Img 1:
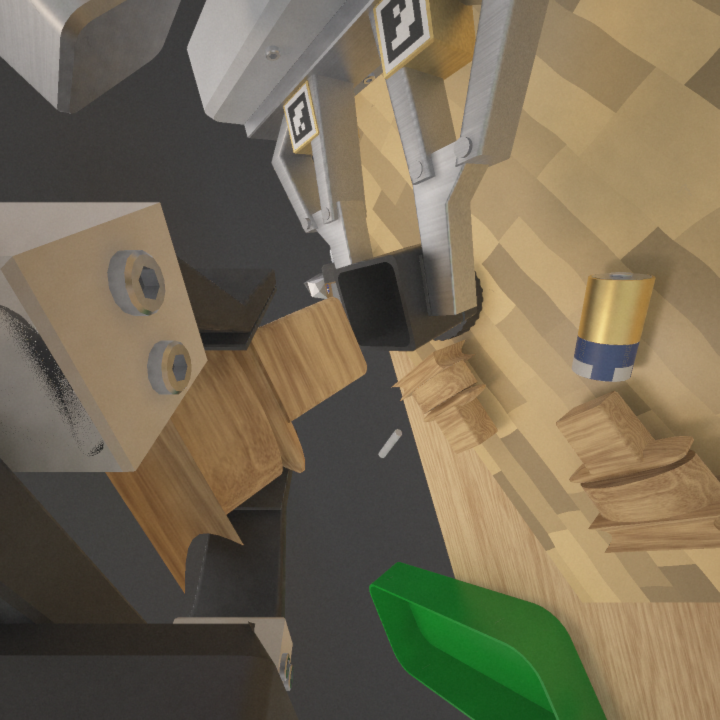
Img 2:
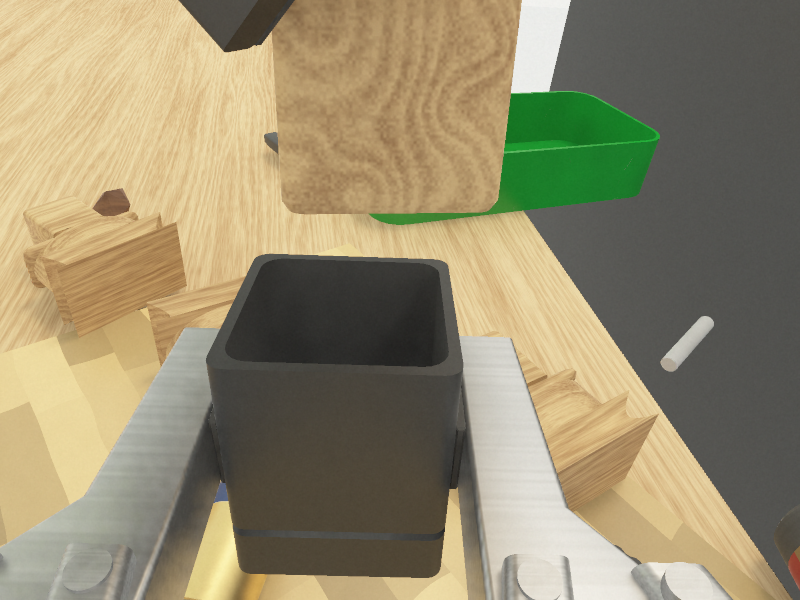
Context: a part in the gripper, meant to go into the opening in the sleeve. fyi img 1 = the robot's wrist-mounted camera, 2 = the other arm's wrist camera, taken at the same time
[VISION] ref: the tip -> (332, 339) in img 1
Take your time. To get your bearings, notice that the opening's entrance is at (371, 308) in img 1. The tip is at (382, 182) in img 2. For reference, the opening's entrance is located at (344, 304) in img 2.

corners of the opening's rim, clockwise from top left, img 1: (335, 273), (391, 260), (412, 347), (356, 345)
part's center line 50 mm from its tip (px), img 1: (188, 414)
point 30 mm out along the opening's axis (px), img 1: (303, 338)
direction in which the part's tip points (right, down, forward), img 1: [0.70, -0.44, 0.56]
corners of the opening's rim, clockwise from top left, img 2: (264, 257), (438, 263), (450, 367), (218, 360)
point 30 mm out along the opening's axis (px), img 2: (341, 88)
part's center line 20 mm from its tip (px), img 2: (385, 23)
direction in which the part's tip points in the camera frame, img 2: [-0.04, 0.88, 0.47]
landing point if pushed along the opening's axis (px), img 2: (379, 288)
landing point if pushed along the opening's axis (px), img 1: (366, 323)
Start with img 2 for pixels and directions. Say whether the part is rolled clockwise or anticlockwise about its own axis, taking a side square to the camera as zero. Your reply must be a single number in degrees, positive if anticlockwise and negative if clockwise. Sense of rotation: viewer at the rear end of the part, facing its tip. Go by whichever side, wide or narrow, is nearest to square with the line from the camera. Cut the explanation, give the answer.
+6.7
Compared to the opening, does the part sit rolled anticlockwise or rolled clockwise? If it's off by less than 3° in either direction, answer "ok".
anticlockwise
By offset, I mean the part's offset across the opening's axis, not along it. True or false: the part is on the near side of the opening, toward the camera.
False
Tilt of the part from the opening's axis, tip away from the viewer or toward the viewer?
toward
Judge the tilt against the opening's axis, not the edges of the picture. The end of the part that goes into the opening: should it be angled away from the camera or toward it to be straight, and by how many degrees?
Away from the camera, 2.3°
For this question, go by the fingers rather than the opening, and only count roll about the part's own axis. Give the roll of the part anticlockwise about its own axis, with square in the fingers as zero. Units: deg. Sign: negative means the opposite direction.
+30.3
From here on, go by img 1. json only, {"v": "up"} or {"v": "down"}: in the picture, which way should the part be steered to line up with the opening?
{"v": "up"}
